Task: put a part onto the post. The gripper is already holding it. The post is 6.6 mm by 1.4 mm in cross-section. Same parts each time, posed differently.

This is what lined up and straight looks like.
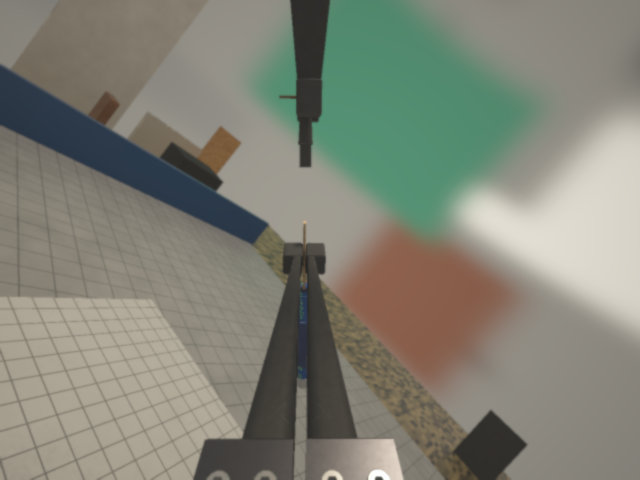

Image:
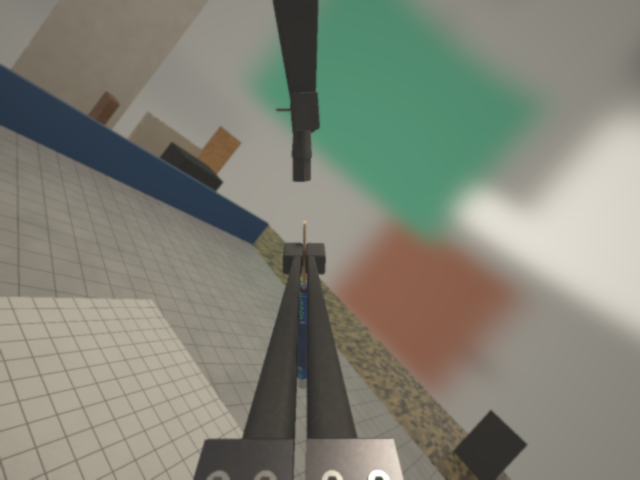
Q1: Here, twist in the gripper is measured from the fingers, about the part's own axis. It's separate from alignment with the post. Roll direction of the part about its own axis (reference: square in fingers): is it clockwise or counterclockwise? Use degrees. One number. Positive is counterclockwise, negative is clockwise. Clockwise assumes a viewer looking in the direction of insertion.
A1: -22

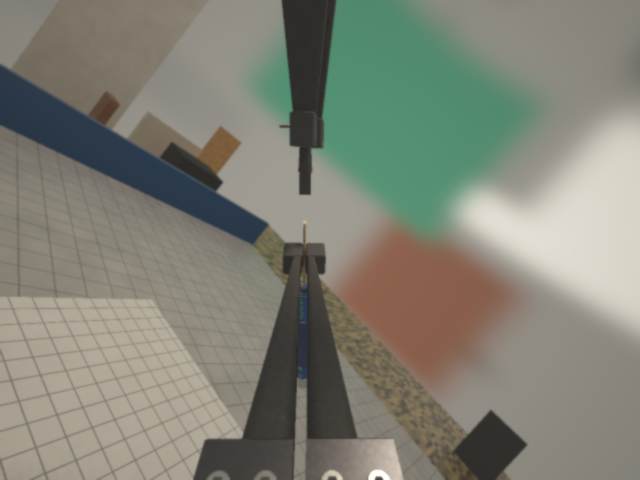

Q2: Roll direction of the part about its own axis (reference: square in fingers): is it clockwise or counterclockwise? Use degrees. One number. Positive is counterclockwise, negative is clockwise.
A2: 12

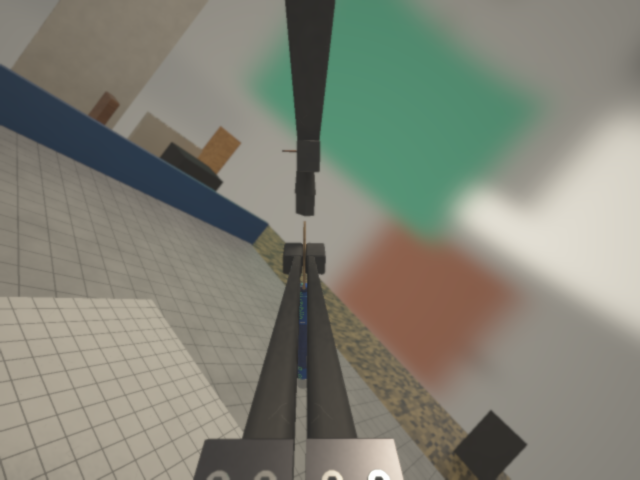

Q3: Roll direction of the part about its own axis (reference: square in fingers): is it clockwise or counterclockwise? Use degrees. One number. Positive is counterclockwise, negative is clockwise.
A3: 29

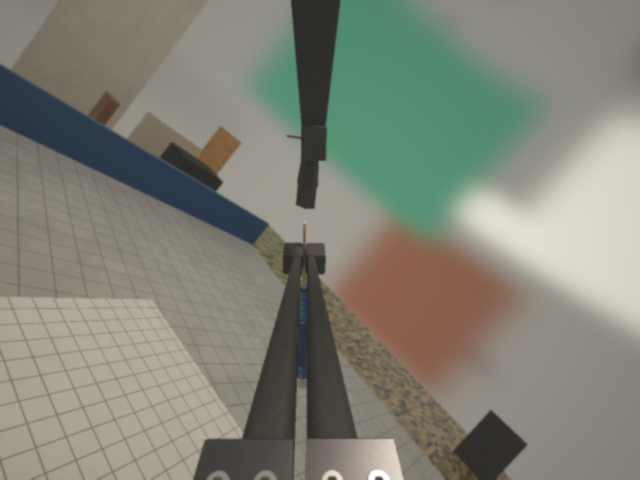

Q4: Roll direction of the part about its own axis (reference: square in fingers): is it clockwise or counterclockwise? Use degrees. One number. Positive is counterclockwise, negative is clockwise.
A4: 23

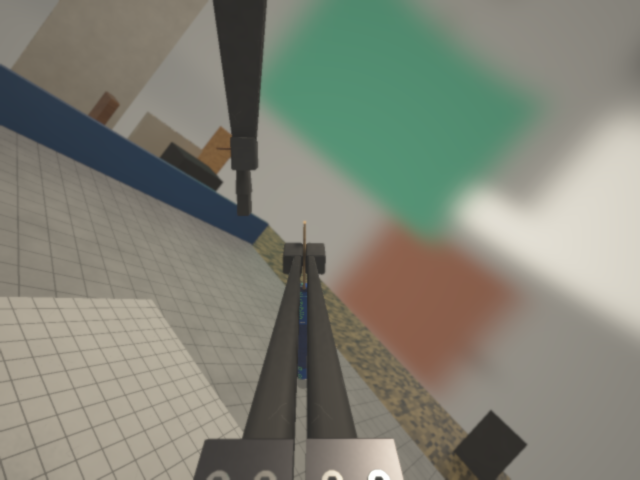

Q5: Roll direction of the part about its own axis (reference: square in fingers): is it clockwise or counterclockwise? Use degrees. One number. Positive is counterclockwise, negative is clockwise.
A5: -5
